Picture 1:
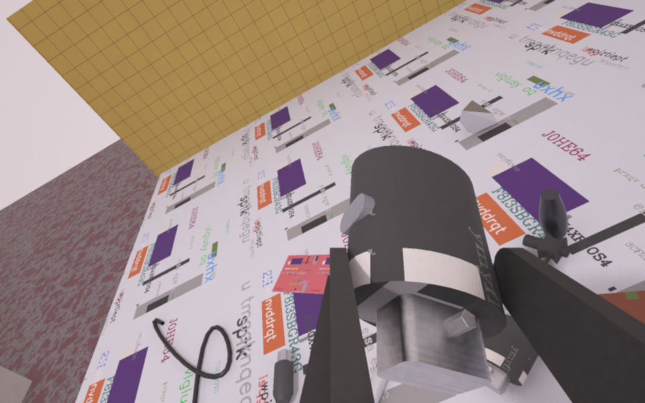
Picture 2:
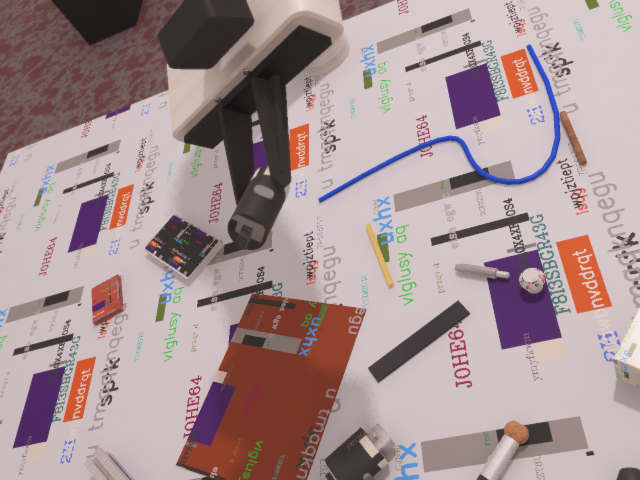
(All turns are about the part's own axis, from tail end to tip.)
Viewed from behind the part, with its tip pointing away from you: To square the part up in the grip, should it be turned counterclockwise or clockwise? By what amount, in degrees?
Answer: 25° counterclockwise

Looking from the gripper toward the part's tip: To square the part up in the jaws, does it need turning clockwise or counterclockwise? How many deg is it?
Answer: 25° counterclockwise
